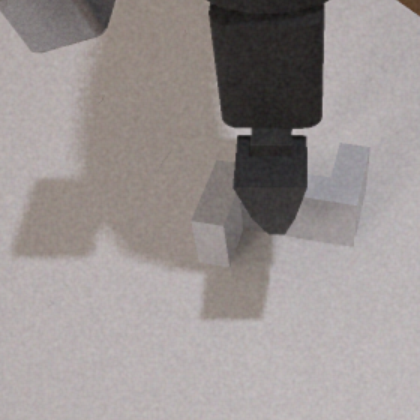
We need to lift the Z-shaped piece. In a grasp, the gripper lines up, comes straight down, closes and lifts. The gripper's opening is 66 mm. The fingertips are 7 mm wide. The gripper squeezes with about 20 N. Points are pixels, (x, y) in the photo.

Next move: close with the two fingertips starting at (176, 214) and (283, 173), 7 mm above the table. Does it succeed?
No.
